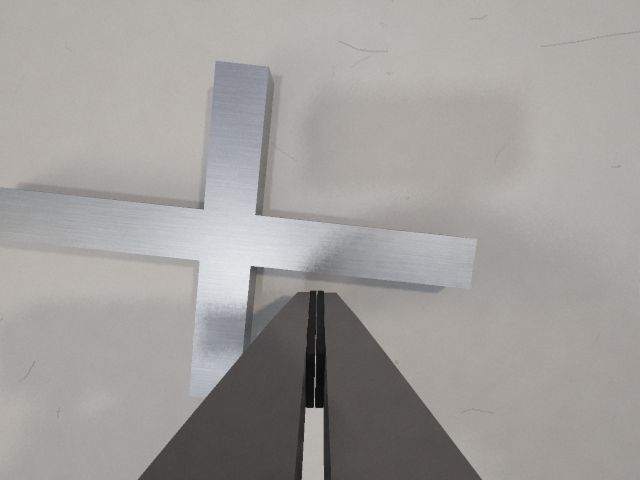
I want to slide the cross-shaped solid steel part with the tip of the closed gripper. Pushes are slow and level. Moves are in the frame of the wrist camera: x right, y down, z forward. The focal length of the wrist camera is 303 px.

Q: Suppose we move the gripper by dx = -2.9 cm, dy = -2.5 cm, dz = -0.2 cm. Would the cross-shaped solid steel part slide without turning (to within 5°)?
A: Yes

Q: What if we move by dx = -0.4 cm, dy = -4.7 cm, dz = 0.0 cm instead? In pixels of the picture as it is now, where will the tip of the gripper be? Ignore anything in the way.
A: (306, 172)

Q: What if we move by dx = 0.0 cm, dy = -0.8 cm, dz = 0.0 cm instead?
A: (316, 289)

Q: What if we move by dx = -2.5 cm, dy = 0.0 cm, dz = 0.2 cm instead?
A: (245, 310)

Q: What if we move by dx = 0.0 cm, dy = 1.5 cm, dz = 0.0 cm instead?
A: (316, 355)

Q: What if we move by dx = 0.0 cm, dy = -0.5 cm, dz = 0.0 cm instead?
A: (316, 296)

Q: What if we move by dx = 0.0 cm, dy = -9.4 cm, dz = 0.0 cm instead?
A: (316, 35)

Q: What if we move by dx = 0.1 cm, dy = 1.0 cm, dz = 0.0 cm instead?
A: (319, 342)
